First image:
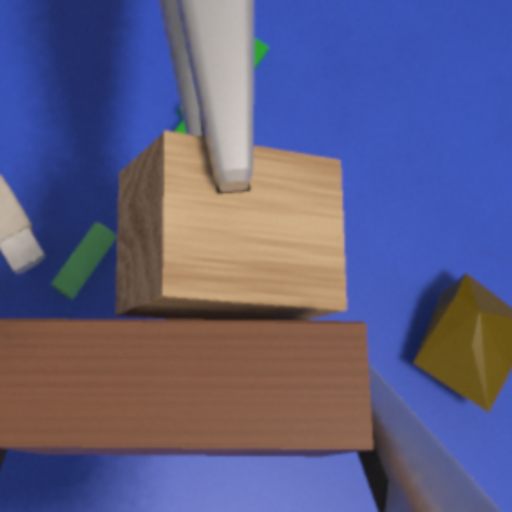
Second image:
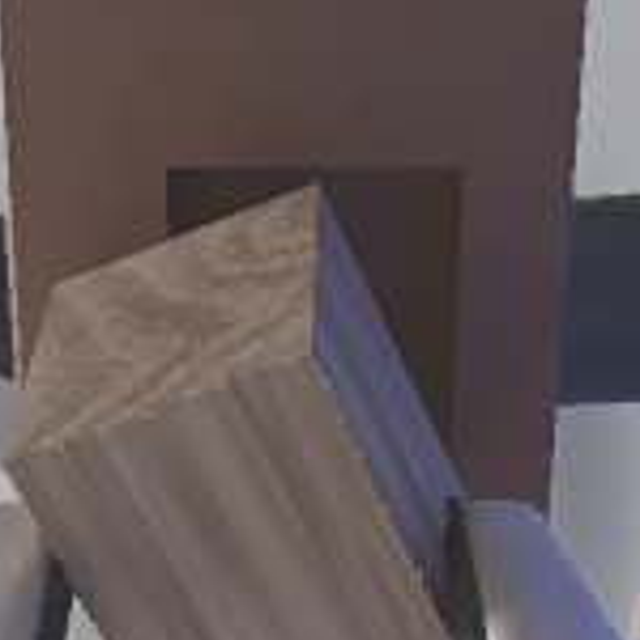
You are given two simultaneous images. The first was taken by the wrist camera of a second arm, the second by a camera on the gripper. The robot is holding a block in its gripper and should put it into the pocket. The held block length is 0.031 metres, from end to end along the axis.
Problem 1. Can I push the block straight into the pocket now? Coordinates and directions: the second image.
Not yet. Tilt the block's rear end 2 degrees right, pivoting on its leading end. Roll it 24 degrees clockwise, as seen from its rear end. Move the block 3.9 mm right and 1.7 mm toward the camera. Then push it straight in.
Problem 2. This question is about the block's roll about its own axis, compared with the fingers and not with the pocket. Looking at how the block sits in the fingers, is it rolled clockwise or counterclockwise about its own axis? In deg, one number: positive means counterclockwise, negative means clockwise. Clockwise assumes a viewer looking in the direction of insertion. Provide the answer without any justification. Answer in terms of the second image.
24
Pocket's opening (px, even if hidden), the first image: (218, 345)
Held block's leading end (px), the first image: (228, 313)
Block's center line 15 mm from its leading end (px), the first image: (227, 239)
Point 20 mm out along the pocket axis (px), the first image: (218, 249)
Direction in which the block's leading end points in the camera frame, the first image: [-0.01, 0.97, -0.22]
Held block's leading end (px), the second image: (272, 405)
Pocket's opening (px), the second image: (313, 357)
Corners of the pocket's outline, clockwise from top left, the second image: (166, 166), (464, 166), (446, 531), (175, 531)
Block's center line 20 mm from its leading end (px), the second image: (263, 528)
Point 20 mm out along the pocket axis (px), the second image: (318, 471)
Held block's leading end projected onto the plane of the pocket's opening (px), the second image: (271, 374)
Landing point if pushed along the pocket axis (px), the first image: (228, 342)
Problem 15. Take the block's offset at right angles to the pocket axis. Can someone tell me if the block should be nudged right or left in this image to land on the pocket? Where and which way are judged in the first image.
It should be nudged left.
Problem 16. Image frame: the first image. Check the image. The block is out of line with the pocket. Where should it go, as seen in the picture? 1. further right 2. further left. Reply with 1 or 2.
2
